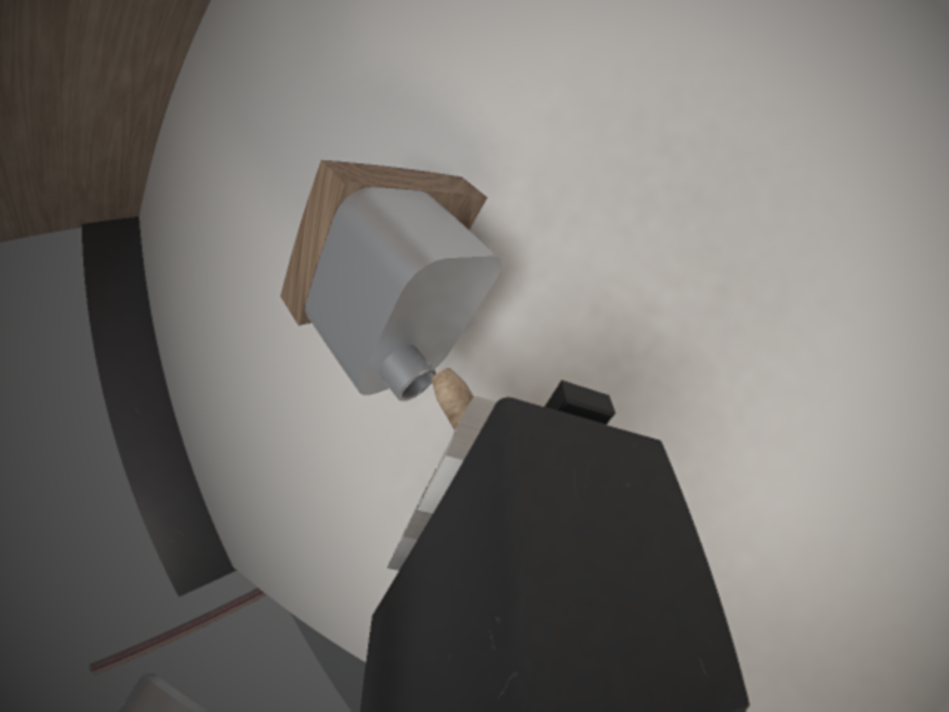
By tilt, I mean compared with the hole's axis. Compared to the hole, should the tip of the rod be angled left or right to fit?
Left.

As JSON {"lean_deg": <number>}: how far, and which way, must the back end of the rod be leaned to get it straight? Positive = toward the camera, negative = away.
{"lean_deg": 8.6}

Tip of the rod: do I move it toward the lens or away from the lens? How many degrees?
Away from the lens, 8.6°

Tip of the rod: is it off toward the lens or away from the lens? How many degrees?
Toward the lens, 8.6°

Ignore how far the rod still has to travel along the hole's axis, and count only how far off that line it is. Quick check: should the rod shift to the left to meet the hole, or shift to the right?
It should shift to the left.

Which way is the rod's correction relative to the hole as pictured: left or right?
Left

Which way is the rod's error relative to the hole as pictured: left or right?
Right
